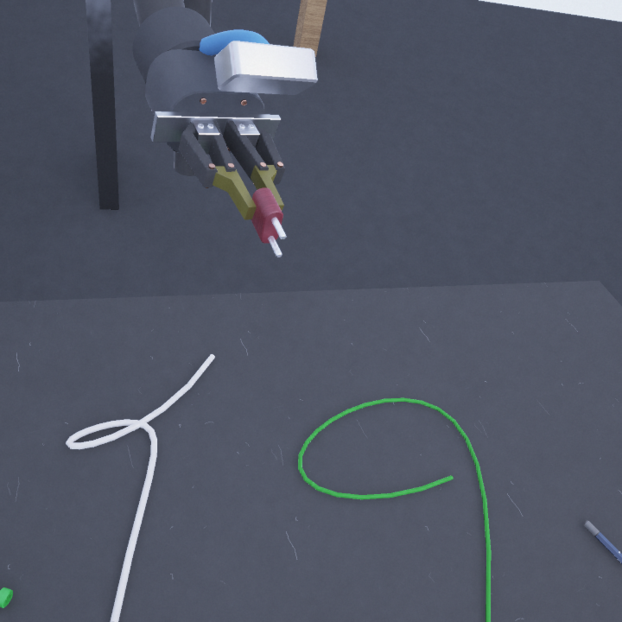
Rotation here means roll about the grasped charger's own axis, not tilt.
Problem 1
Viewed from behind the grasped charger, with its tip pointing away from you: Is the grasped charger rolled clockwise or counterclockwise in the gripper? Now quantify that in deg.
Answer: 10° clockwise

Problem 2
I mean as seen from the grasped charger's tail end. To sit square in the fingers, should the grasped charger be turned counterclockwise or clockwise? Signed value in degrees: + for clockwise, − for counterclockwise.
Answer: -10

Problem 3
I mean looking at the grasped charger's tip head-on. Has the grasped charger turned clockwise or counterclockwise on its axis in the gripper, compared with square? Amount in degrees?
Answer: 10° counterclockwise

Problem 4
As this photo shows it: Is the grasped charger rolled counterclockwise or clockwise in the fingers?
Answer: Counterclockwise
